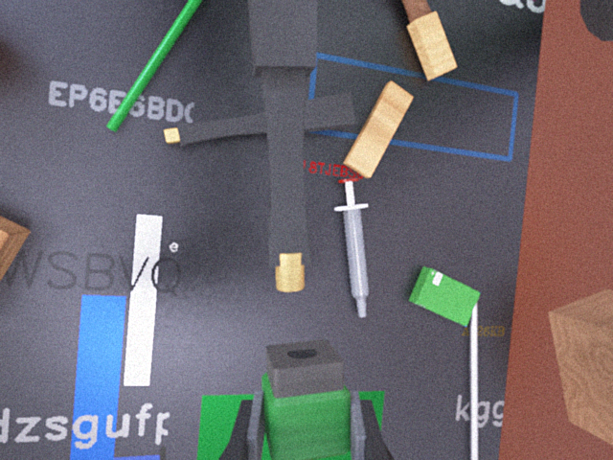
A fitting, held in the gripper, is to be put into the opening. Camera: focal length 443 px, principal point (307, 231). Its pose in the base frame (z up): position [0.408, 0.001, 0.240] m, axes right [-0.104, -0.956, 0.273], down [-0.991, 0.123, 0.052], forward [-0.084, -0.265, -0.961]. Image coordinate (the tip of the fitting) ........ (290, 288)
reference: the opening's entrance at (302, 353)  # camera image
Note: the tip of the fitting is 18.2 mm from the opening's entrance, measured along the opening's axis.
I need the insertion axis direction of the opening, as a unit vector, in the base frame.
[-1.00, 0.06, -0.02]
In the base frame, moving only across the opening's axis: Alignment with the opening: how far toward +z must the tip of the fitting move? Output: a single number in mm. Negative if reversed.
-2.8
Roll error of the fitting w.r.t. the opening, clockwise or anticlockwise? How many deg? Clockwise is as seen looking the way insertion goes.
clockwise, 2 degrees
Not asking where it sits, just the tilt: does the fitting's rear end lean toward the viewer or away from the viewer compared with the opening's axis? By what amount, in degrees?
toward, 3 degrees
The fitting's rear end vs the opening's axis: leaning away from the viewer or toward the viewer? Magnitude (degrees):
toward, 3 degrees
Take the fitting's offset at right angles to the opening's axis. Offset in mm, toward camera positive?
3.5 mm
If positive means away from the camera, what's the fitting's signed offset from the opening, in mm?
-3.5 mm
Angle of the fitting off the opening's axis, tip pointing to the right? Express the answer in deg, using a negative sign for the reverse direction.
-1
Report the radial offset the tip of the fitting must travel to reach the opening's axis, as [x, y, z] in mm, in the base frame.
[-0.1, -3.2, -2.8]
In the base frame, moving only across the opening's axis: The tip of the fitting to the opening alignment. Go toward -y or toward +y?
-y
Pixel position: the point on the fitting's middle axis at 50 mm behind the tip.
(283, 82)
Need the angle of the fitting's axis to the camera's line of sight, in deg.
75 degrees
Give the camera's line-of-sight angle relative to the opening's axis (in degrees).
70 degrees
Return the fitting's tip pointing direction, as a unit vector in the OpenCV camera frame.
[0.03, 0.99, 0.13]
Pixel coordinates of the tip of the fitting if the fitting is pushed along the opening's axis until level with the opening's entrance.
(293, 358)
